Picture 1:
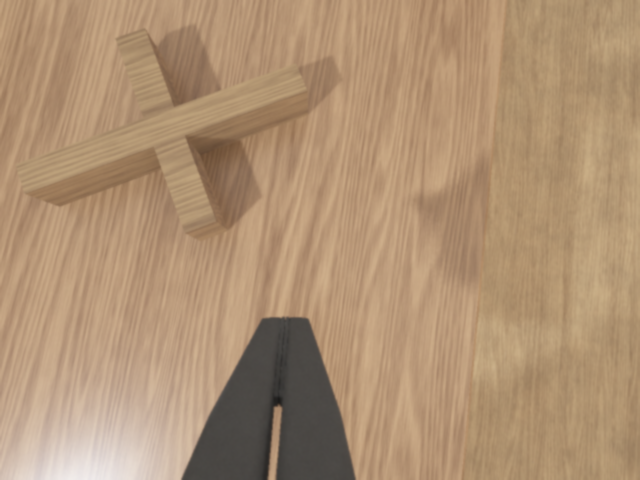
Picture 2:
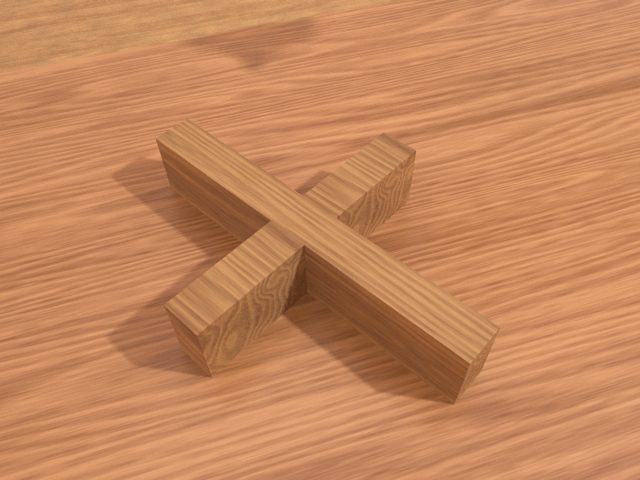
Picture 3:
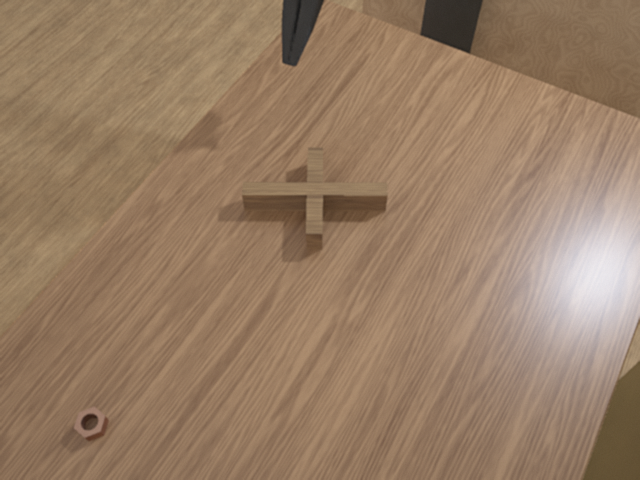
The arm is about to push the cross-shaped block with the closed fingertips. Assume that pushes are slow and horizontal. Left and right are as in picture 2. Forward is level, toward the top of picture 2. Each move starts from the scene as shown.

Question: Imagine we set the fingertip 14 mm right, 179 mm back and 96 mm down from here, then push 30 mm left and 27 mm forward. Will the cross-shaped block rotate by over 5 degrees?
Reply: No.

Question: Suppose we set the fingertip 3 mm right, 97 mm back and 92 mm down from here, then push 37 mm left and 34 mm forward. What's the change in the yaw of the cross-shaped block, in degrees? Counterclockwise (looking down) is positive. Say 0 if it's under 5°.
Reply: 19

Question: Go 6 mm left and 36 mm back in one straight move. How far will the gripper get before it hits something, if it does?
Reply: All the way
